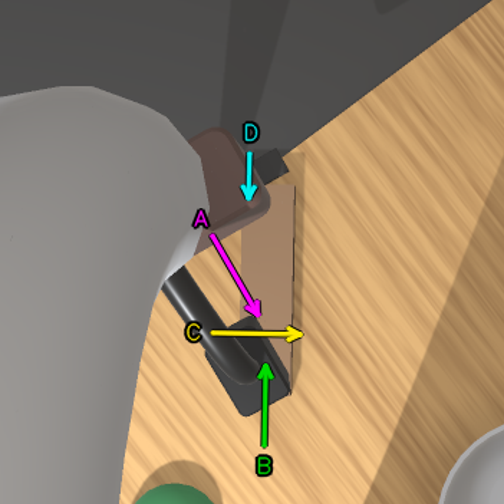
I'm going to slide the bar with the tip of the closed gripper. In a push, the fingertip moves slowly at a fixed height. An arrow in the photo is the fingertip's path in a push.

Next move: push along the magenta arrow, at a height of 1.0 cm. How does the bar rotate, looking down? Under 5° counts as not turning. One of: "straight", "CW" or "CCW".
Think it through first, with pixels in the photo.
The push goes from [212, 235] to [257, 314].
In the photo, it goes mostly down.
The center of mass is at [267, 289].
The push's line passes left of the center of mass.
Pushing down, left of the center of mass, turns it counterclockwise.
Answer: CCW
